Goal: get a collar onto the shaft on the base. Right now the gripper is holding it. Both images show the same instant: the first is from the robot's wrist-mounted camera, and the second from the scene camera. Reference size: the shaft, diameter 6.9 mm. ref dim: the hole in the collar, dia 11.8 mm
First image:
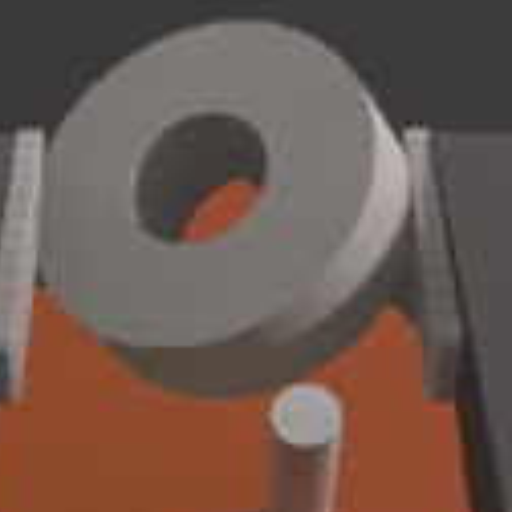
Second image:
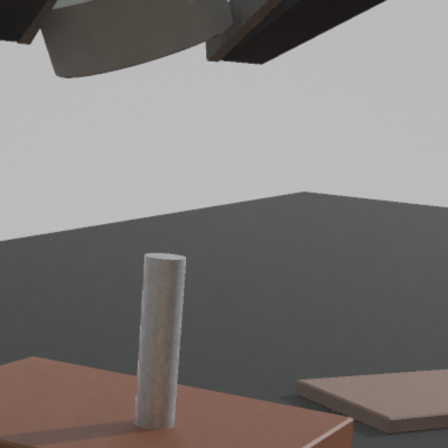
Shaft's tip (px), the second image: (165, 256)
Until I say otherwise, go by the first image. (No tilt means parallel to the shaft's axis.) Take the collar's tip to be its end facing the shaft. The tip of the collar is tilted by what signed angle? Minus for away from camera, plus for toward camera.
-4°
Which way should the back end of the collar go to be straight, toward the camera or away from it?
Away from the camera, by 4°.
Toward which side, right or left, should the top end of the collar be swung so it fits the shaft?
right
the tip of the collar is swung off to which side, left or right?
right
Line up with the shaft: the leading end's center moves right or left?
Right
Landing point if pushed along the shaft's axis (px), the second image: (131, 255)
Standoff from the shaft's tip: 33 mm
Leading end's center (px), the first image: (247, 238)
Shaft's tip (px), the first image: (306, 414)
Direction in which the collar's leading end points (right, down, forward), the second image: [0.26, 0.87, 0.42]
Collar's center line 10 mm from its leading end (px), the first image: (199, 180)
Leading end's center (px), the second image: (144, 48)
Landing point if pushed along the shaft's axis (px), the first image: (244, 417)
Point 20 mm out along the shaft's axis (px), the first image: (314, 313)
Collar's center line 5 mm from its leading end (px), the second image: (135, 16)
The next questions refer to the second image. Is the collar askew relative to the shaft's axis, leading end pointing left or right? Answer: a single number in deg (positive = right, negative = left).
+20
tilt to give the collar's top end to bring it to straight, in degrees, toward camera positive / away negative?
-10°
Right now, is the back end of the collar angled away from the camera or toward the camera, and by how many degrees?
Toward the camera, 10 degrees
